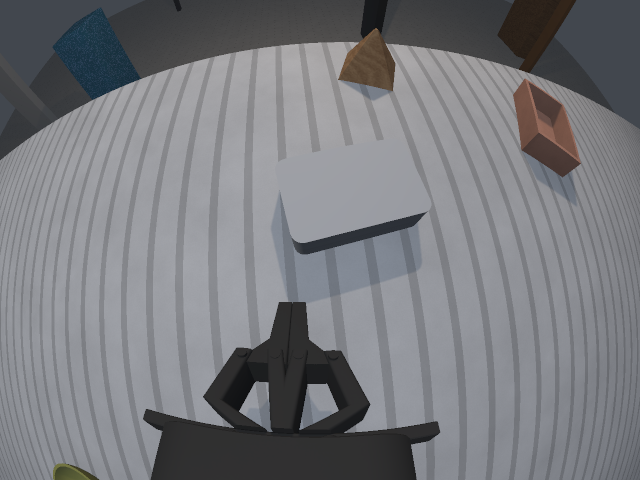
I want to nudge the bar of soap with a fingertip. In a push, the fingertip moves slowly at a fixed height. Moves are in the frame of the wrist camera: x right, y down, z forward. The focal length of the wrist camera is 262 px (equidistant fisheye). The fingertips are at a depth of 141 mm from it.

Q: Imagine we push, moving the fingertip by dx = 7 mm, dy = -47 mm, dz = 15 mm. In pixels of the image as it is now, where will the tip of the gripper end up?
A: (307, 230)

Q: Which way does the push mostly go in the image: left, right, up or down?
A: up

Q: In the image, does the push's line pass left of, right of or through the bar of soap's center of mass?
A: Left of it

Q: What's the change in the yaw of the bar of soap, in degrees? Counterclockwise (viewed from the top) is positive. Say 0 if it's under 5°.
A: -14
